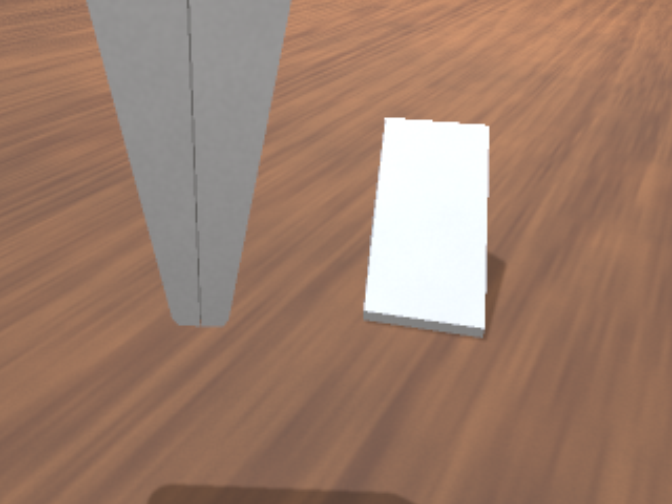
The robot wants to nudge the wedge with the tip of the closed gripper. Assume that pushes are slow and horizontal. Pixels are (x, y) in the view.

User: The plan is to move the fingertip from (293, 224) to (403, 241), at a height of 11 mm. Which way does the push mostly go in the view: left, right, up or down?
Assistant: right

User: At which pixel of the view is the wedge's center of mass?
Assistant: (425, 223)

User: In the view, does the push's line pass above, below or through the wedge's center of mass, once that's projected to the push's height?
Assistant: Below it

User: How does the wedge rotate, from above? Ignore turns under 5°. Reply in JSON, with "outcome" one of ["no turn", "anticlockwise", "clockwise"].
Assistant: {"outcome": "anticlockwise"}
